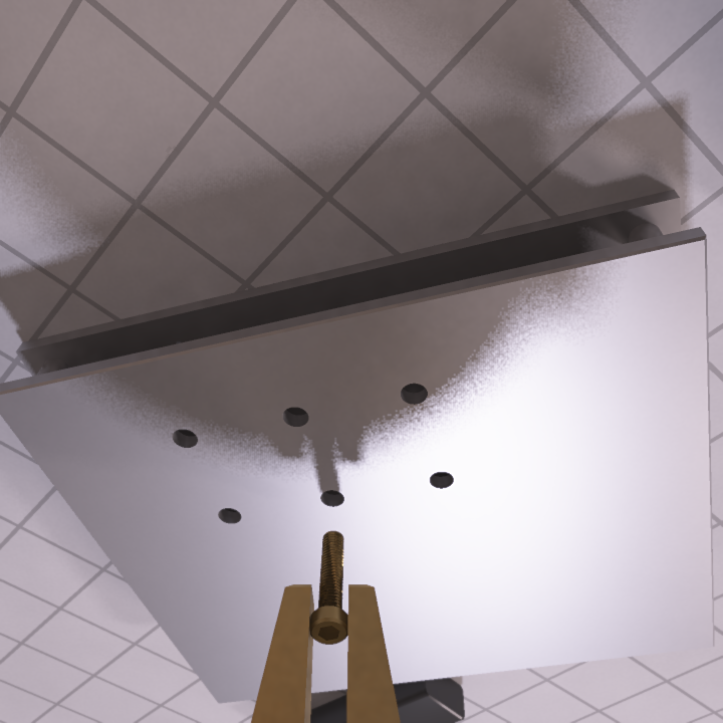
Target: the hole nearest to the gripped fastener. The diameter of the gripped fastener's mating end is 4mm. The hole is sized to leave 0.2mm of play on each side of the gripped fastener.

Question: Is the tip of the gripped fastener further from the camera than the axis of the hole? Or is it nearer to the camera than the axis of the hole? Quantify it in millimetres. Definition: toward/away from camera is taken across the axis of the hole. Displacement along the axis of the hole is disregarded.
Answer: further, 3.4 mm

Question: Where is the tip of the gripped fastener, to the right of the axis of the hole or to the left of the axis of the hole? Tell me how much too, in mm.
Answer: right, 0.9 mm

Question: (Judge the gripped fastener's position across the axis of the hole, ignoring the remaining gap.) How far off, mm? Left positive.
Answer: -0.9 mm

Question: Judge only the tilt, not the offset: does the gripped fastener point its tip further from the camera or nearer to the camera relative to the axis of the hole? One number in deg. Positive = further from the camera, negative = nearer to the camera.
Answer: +7

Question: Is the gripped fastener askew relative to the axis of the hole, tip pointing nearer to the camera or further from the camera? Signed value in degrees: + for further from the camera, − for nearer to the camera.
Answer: +7

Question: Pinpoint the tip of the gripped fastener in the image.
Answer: (333, 538)

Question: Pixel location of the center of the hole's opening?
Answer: (332, 498)

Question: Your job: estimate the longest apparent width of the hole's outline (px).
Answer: 24 px

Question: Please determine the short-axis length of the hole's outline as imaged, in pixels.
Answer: 17 px

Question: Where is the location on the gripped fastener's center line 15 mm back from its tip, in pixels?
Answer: (330, 603)

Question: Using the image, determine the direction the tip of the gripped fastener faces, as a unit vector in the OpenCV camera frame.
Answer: [0.00, -0.50, 0.86]

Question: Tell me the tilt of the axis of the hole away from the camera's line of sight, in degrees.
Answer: 48 degrees

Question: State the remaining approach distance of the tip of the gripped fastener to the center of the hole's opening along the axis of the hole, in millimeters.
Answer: 6.4 mm

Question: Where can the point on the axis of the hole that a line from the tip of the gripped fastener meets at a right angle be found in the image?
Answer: (329, 525)

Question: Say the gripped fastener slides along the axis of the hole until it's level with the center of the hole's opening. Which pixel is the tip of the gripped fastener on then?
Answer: (336, 511)

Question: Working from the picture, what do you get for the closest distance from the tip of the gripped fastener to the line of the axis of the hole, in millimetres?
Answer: 3.5 mm
